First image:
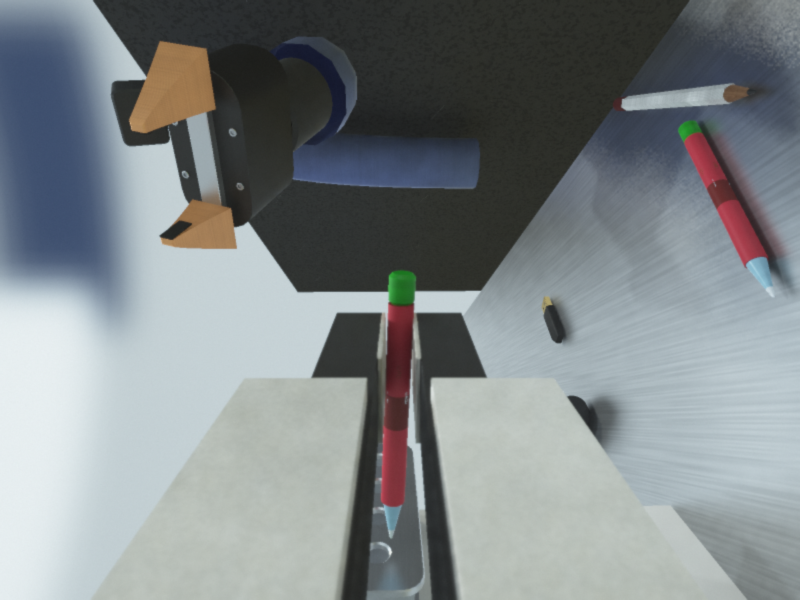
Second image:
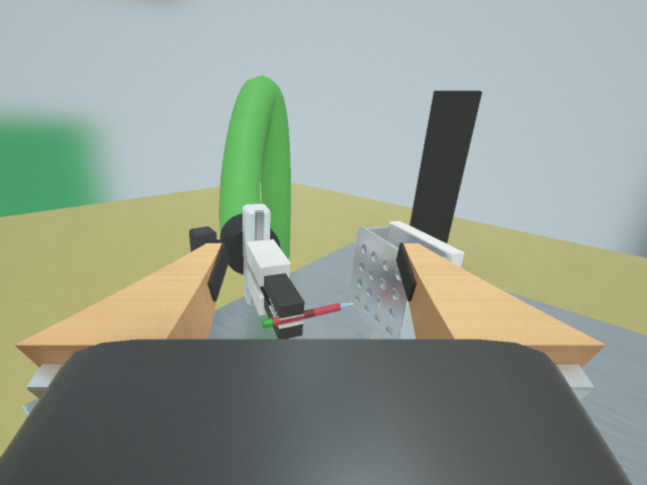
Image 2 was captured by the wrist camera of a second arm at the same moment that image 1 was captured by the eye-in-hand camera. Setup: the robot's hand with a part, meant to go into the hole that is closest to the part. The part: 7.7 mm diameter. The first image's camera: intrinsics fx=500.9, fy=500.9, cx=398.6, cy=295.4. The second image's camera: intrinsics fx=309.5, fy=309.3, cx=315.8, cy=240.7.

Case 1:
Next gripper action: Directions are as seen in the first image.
Swing the part's back end 2.3 degrees to the left, pivoting on its leading end. Shift the part 4.8 mm to the left and 1.0 mm toward the viewer. Then slide it straight in.
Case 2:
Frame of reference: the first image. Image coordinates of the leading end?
(391, 537)
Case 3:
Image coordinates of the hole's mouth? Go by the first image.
(377, 552)
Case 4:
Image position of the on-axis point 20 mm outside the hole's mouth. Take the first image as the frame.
(376, 501)
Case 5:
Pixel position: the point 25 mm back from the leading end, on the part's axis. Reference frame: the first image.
(393, 472)
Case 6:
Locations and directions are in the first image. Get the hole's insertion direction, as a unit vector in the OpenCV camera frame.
[0.00, 0.96, 0.27]
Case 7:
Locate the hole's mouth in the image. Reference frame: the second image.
(357, 298)
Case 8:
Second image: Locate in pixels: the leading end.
(353, 303)
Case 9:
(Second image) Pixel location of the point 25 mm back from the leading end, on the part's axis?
(330, 308)
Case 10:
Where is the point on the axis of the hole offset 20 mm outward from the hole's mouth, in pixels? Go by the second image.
(339, 301)
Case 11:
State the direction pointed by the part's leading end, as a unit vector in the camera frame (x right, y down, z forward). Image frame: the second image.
[0.92, -0.13, 0.37]
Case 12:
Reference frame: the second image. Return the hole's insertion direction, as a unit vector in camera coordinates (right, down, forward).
[0.92, -0.09, 0.39]
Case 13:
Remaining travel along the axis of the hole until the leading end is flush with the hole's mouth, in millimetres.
5.0 mm
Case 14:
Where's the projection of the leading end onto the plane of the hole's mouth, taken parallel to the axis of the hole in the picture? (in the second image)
(357, 302)
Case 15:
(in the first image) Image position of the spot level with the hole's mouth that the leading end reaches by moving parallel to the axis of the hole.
(391, 549)
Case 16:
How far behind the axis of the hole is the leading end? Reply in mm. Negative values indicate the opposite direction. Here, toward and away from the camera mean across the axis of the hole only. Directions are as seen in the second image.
+2.0
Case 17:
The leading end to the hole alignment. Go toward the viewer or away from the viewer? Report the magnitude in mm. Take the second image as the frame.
2.0 mm toward
